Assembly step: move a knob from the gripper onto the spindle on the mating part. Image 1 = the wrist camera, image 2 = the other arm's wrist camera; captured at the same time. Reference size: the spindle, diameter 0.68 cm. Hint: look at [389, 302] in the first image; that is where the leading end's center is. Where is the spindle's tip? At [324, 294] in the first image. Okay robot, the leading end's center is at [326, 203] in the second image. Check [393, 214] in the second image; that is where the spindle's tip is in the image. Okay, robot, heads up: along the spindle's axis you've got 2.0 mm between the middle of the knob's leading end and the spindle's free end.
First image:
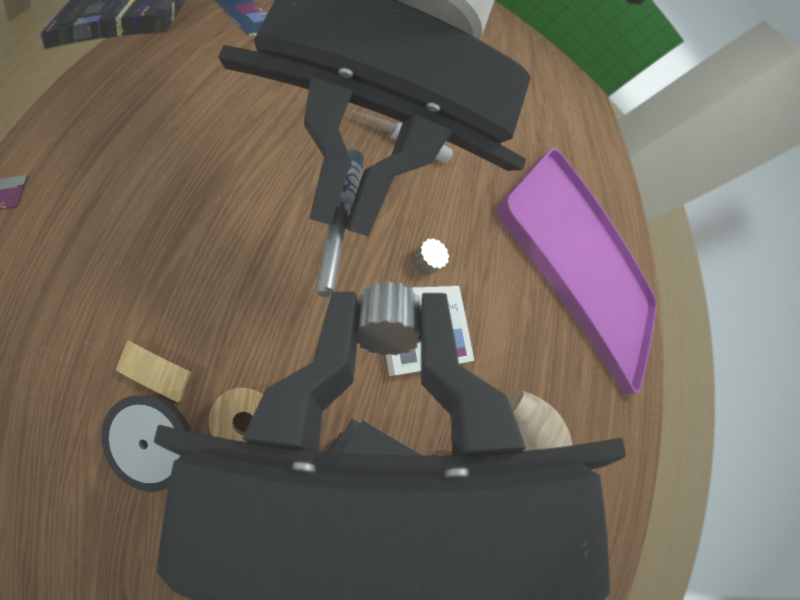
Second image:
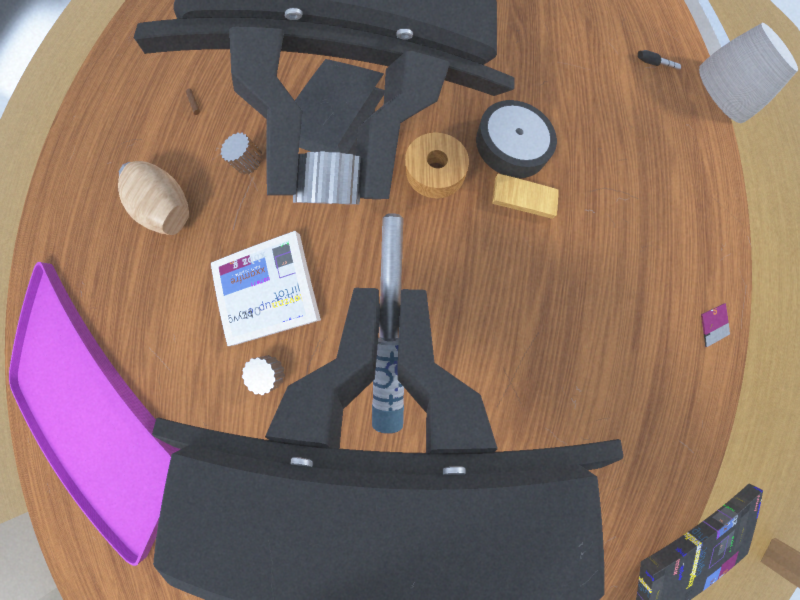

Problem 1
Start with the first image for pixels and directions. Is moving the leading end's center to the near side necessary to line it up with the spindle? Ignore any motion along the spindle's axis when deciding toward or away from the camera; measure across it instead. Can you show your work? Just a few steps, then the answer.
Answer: The first image: leading end at [389, 302], spindle at [324, 294]
The second image: leading end at [326, 203], spindle at [393, 214]
Let g be the gap along the axis, d the offset away from the first image's camera, and s the offset to the right in the first image
s ≈ 21.8 mm
In the first image it looks -1.2 mm out along the axis: 0.88 g + 0.47 d - 0.05 s = -1.2
In the second image it looks 3.2 mm out along the axis: 0.99 g - 0.15 d + 0.03 s = 3.2
Solving: g = 2.0 mm, d = -3.9 mm
=> no
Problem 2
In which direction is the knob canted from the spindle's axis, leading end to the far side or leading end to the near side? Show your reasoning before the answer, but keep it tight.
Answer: If it were straight, the knob would be seen about 62° from end-on
It's seen about 52° from end-on
Its rear end leans 62 - 52 = 10° to the near side, so its leading end points to the far side
=> far side
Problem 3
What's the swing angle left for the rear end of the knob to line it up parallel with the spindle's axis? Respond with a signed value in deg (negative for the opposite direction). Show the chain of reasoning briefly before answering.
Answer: Leading end at [389, 302]
10 mm back along its center line: [388, 327]
If it were straight, that would be at [387, 330]
The difference has a component of 0.1 px left
At about 3.19 px/mm, that's 0.1 / 3.19 = 0.0 mm
Its rear end leans asin(0.0 / 10) = 0° that way
=> 0
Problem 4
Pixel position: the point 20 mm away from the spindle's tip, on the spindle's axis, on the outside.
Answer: [315, 350]
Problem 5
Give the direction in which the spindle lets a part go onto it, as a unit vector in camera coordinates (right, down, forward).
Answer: [0.05, -0.88, 0.48]
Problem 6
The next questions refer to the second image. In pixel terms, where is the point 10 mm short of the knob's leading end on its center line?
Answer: [328, 170]
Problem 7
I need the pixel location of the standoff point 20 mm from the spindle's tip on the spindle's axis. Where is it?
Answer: [395, 156]
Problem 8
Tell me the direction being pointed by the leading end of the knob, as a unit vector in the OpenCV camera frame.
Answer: [-0.07, 0.96, 0.26]
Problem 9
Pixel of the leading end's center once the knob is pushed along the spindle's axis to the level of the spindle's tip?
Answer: [325, 209]
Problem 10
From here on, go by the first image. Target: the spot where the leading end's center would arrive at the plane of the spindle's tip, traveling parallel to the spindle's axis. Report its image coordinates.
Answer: [389, 296]
